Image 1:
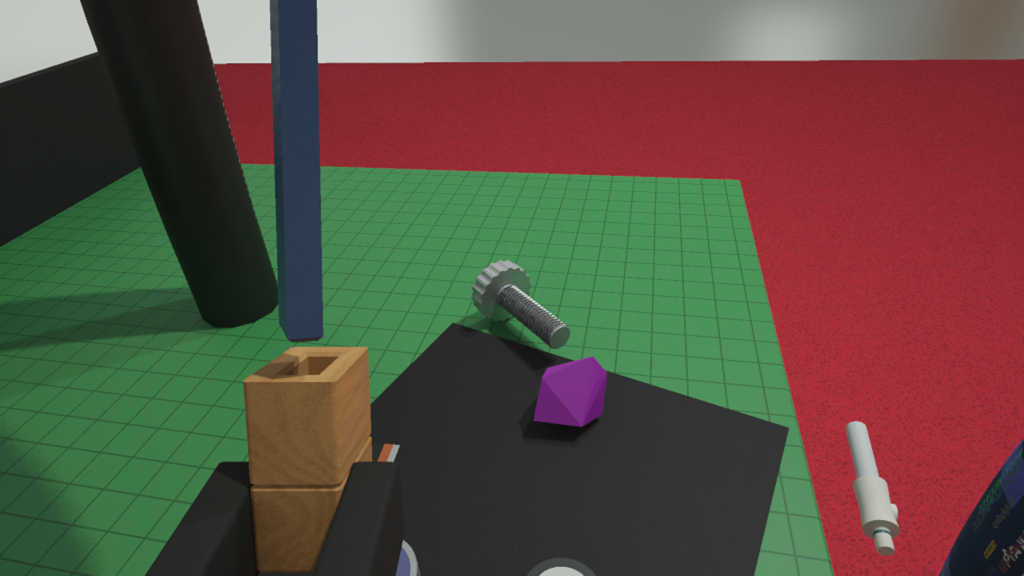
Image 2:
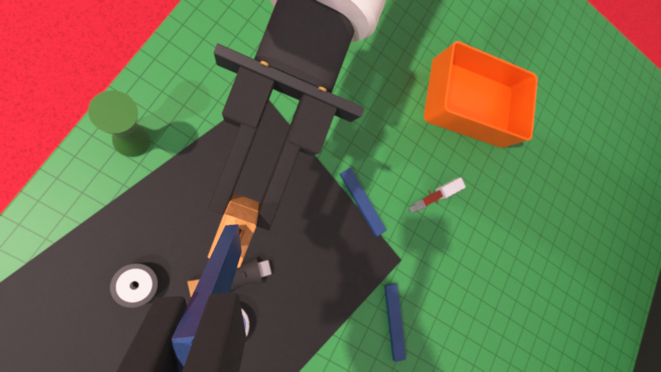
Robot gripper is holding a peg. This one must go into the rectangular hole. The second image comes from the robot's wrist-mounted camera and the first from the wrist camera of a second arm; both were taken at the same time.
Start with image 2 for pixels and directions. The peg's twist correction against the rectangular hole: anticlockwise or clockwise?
The twist correction is clockwise.
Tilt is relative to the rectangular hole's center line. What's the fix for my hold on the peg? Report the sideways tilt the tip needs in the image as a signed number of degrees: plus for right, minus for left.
-2°
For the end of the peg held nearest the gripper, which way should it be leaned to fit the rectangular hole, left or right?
right
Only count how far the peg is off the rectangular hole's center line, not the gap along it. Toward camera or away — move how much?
5.1 mm away from the camera.
